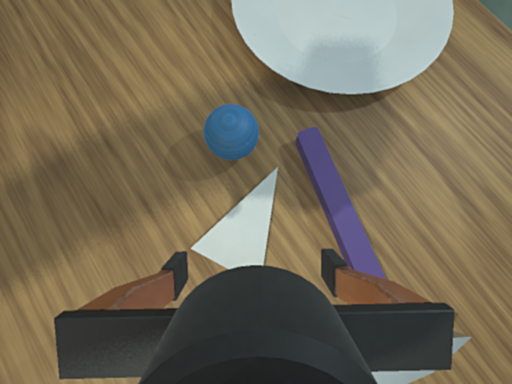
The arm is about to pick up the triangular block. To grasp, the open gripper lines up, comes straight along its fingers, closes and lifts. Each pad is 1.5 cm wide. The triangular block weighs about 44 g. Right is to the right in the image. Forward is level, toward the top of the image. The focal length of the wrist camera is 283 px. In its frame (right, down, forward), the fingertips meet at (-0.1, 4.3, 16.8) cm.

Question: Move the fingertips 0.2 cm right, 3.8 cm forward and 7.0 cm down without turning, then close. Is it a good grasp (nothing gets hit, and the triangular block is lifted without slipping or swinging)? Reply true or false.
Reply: false

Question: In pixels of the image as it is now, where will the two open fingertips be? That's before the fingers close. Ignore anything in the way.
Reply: (211, 219) and (302, 217)

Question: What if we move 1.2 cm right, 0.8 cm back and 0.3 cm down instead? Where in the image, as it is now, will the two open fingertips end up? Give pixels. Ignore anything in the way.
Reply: (208, 278) and (340, 276)

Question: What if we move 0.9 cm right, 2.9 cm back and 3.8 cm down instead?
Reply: (210, 308) and (323, 306)
